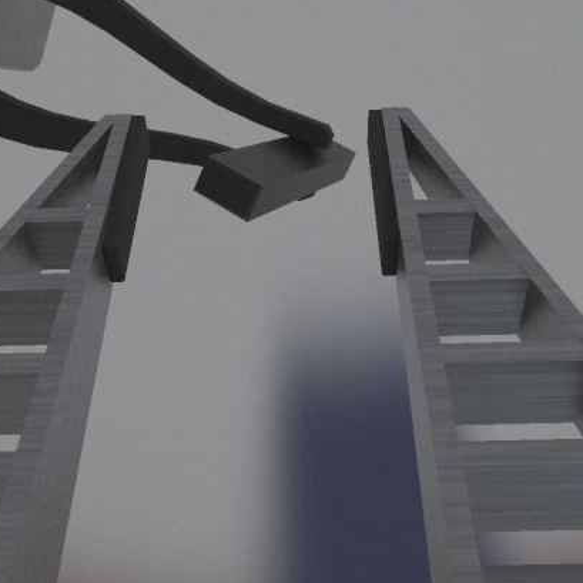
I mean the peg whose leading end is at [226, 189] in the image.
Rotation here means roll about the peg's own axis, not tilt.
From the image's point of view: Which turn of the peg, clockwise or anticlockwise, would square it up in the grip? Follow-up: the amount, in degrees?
7° anticlockwise
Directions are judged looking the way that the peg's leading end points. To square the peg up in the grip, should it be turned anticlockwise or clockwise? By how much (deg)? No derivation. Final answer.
7° clockwise
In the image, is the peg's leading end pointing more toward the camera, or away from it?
Toward
